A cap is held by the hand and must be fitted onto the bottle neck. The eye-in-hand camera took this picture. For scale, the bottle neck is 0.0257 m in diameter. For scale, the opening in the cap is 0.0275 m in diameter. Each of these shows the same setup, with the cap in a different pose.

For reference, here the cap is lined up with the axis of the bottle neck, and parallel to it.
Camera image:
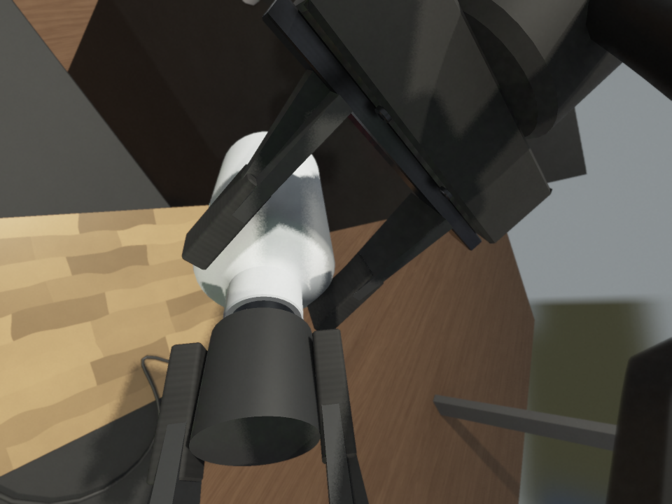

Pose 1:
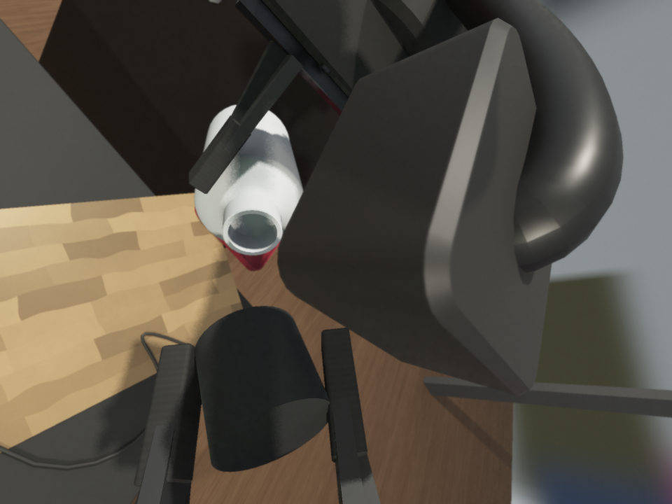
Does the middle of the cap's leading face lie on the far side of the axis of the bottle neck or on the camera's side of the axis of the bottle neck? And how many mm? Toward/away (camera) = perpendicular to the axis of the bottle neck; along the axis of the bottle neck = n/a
0.4 mm to the camera's side
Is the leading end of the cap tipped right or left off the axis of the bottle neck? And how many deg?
13 degrees left
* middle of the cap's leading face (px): [248, 340]
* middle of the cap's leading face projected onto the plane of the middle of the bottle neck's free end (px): [246, 233]

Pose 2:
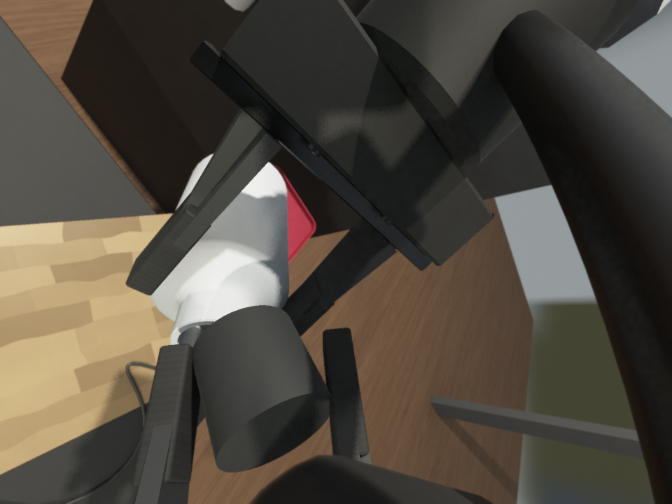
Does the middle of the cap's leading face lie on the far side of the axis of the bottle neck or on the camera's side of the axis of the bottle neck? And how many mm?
11.9 mm to the camera's side
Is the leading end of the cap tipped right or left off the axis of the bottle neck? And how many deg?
21 degrees left
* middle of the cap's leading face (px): [244, 341]
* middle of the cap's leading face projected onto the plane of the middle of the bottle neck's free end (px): [246, 324]

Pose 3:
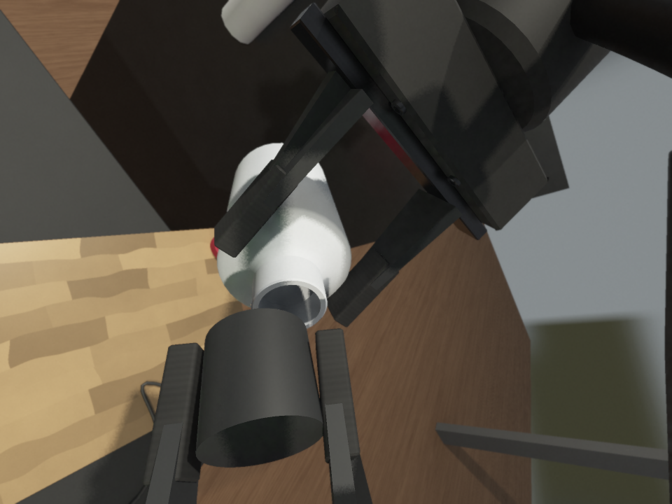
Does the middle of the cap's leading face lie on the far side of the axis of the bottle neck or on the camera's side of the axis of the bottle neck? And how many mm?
2.0 mm to the far side
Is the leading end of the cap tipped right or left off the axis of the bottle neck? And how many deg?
4 degrees left
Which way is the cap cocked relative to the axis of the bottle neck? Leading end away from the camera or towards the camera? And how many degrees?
7 degrees towards
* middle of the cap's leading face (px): [257, 339]
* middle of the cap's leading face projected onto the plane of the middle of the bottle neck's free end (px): [258, 314]

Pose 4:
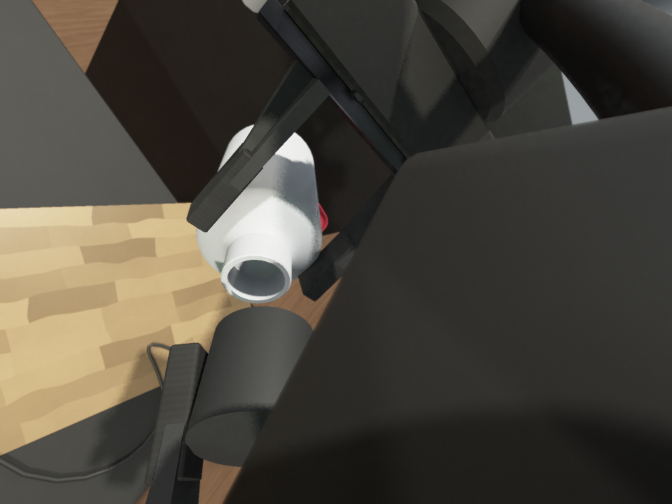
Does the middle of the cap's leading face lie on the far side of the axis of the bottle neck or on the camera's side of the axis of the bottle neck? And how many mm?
1.1 mm to the camera's side
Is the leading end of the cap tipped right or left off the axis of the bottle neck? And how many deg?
2 degrees right
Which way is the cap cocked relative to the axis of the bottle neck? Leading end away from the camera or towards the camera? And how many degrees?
1 degree away
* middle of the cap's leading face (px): [265, 339]
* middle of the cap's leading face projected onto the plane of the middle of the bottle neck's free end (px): [270, 280]

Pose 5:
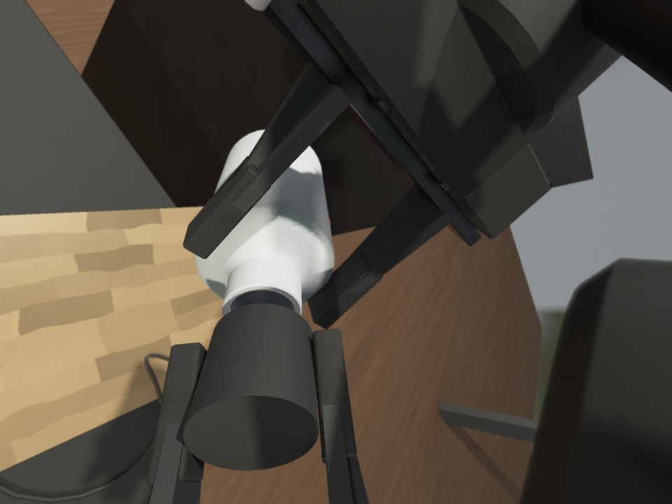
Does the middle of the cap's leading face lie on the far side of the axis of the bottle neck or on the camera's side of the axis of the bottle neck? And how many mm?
2.0 mm to the far side
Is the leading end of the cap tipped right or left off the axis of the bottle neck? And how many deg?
1 degree right
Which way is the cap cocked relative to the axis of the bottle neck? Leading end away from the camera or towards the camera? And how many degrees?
8 degrees away
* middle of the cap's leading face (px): [263, 340]
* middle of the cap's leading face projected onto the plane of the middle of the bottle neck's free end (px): [265, 316]

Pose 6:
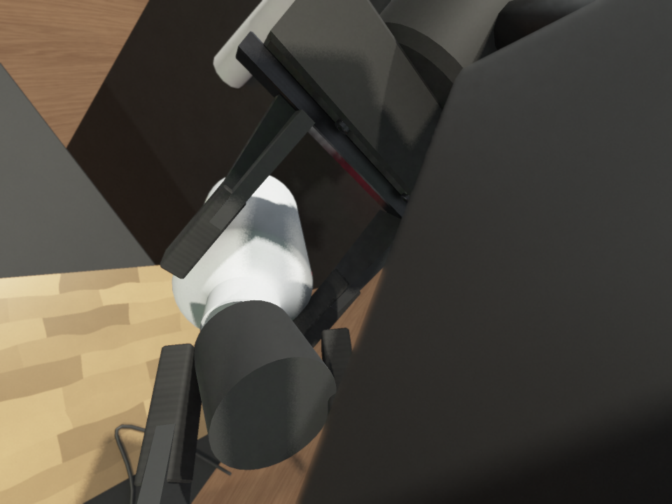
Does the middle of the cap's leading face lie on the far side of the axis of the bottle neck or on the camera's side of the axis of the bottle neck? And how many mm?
0.5 mm to the camera's side
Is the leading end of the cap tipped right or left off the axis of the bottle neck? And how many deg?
16 degrees left
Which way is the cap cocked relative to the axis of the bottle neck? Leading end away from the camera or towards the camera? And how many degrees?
12 degrees away
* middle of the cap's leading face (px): [246, 344]
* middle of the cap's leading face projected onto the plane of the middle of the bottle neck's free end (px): [247, 330]

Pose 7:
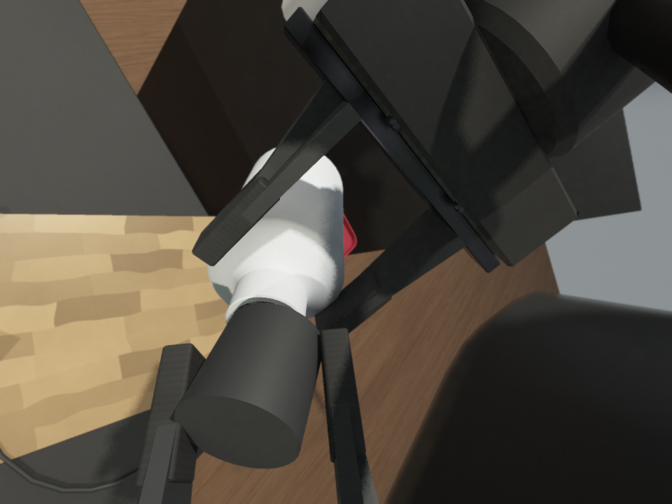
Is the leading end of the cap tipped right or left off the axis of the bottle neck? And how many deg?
9 degrees right
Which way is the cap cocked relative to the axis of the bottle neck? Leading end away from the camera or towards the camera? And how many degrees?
2 degrees away
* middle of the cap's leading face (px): [275, 339]
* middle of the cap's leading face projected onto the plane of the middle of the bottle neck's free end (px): [278, 324]
